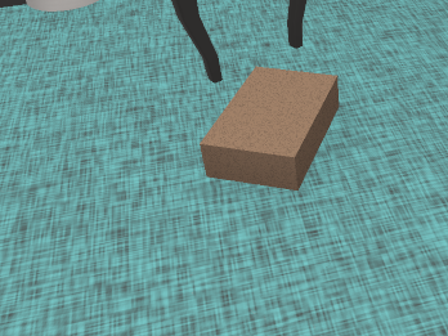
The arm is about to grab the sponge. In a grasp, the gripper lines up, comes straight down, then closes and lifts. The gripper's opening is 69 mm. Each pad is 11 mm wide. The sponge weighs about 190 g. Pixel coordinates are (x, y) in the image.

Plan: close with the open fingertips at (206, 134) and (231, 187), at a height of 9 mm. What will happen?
It slips out as the fingers close.
